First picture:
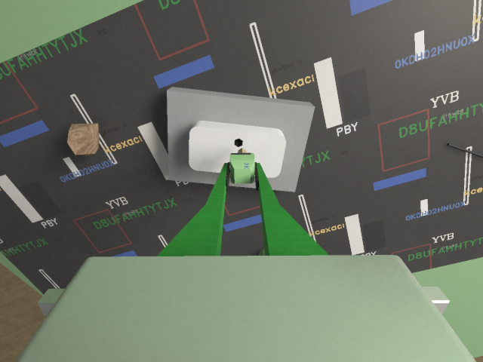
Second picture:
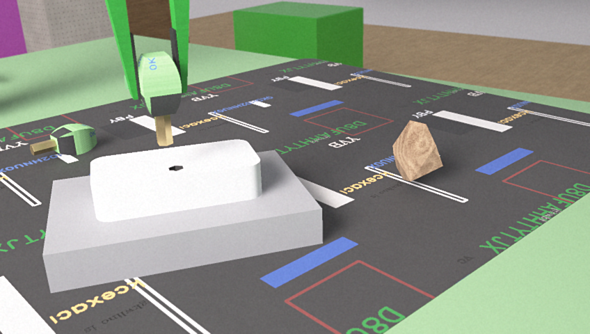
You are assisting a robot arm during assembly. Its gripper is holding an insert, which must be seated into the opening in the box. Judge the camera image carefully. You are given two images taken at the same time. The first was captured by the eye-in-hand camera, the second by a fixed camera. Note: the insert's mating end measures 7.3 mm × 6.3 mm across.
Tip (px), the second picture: [165, 143]
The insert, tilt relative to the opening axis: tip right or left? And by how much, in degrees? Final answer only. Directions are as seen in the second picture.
0 degrees
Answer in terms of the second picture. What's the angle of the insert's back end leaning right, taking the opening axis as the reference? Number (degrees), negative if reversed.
0
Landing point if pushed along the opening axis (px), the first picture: [242, 146]
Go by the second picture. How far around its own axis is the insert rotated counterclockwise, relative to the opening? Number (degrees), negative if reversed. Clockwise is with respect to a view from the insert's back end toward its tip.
+7
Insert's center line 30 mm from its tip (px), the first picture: [242, 169]
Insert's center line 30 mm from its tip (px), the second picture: [157, 77]
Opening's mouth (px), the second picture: [176, 168]
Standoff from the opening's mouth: 11.2 mm
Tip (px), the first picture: [242, 152]
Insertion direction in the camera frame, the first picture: [0.00, -0.47, 0.88]
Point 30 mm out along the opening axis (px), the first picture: [238, 157]
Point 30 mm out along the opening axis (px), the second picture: [168, 103]
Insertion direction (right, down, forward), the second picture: [0.03, 0.92, 0.38]
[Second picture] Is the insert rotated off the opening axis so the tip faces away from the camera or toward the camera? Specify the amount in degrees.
0 degrees
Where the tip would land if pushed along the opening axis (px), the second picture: [168, 166]
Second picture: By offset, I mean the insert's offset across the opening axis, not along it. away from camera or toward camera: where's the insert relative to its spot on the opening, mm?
away from camera, 2.8 mm
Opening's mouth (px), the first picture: [238, 142]
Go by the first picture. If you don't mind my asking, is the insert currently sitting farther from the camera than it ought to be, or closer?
farther
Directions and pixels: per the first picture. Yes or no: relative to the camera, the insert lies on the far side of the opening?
Yes
